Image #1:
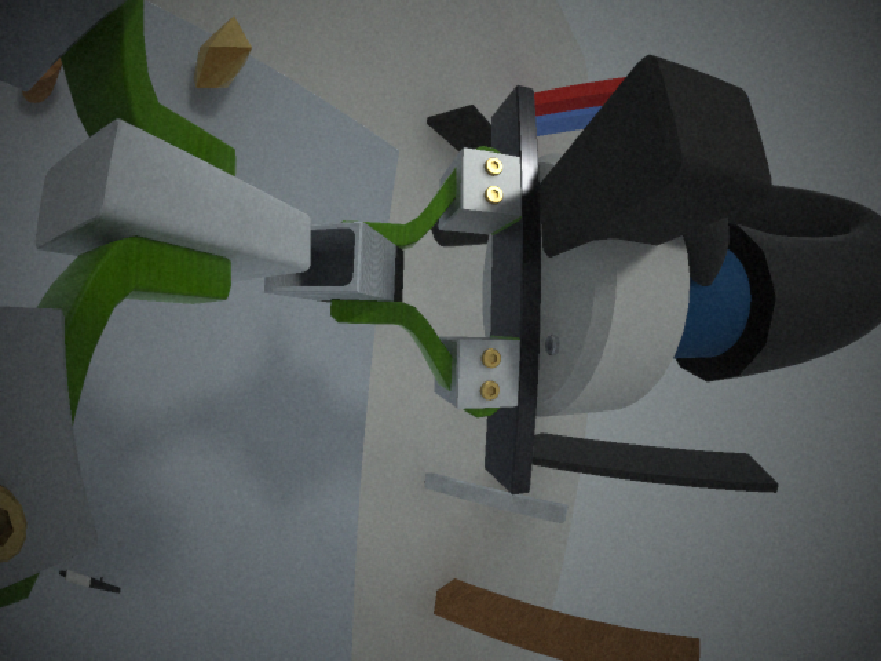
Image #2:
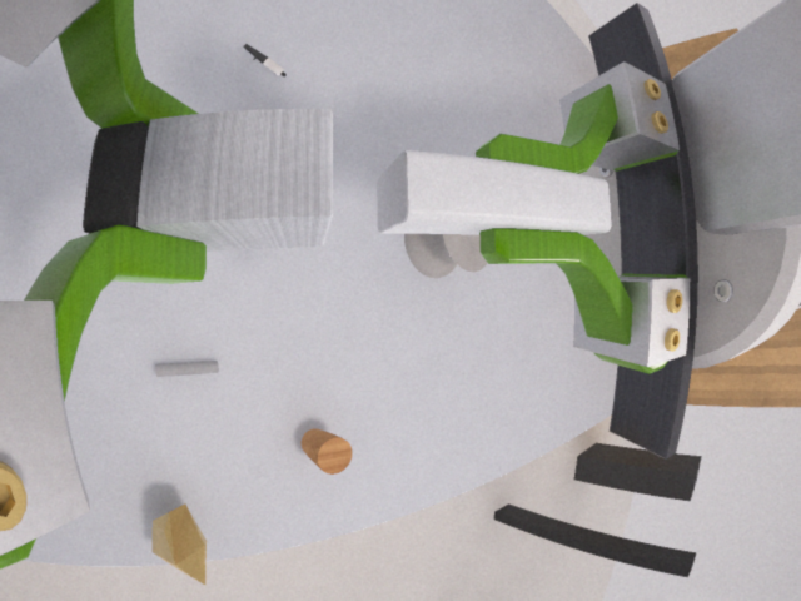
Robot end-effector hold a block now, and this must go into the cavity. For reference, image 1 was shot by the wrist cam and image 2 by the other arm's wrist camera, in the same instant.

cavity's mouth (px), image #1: (309, 257)
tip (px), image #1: (267, 248)
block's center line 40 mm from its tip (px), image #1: (76, 190)
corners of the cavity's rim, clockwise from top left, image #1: (271, 233), (355, 227), (352, 286), (267, 287)
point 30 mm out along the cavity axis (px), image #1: (211, 224)
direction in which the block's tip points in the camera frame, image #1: [0.20, 0.02, 0.98]
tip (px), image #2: (389, 196)
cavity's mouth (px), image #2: (327, 188)
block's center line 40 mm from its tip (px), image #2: (574, 210)
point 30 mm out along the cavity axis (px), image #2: (504, 195)
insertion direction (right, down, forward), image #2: [-0.97, 0.04, -0.24]
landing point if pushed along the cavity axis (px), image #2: (325, 195)
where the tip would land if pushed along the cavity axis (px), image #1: (295, 257)
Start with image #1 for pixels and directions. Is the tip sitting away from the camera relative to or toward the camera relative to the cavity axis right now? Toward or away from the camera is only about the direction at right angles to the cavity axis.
away
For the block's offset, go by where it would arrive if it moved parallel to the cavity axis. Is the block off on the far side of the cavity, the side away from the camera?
Yes
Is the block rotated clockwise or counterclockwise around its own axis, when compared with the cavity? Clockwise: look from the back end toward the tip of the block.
counterclockwise
